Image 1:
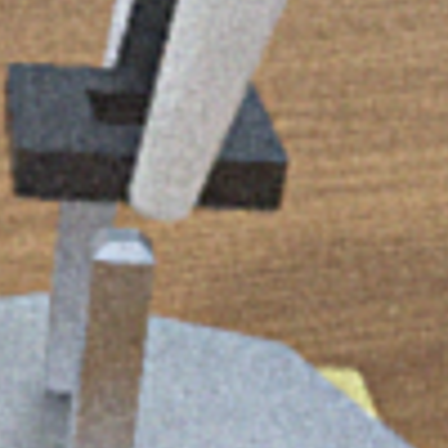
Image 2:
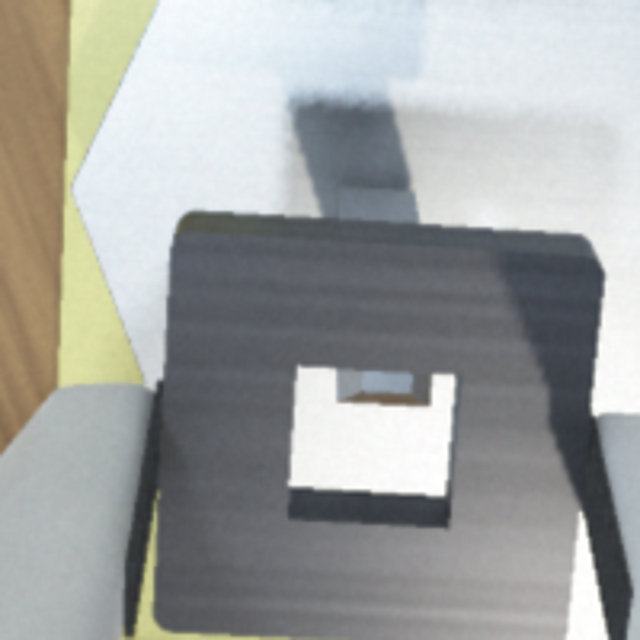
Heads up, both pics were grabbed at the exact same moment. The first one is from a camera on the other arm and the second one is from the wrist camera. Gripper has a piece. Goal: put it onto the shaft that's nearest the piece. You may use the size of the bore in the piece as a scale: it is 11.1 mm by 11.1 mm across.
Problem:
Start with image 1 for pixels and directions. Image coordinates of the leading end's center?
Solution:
[134, 158]
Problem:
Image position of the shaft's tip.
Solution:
[123, 235]
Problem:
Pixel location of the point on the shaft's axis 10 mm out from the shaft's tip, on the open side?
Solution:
[132, 154]
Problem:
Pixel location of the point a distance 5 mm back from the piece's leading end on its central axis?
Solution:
[139, 116]
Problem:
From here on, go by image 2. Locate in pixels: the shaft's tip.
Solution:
[388, 368]
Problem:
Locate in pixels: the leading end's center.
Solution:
[372, 417]
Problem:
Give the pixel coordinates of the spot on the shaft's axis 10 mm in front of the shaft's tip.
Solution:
[392, 416]
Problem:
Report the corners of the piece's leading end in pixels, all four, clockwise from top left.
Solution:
[176, 207], [596, 233], [556, 615], [158, 593]
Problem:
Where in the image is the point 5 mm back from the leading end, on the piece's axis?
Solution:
[374, 444]
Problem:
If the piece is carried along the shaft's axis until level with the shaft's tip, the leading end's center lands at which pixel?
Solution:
[368, 368]
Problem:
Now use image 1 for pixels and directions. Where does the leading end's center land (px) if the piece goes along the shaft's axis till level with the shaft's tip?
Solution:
[125, 240]
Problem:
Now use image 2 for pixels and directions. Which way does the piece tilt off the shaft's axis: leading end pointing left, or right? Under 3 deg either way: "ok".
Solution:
ok
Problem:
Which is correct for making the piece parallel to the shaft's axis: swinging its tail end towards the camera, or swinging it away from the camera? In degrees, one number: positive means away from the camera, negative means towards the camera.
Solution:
-0.4
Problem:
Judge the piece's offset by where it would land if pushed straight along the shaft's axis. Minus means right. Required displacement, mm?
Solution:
-1 mm
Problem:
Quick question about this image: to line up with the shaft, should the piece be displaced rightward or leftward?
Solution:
It should be displaced rightward.
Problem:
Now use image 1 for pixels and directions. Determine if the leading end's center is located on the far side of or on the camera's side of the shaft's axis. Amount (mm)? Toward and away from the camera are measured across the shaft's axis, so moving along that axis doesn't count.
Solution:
camera's side, 1 mm
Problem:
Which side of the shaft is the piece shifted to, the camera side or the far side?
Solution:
The camera side, 1 mm.
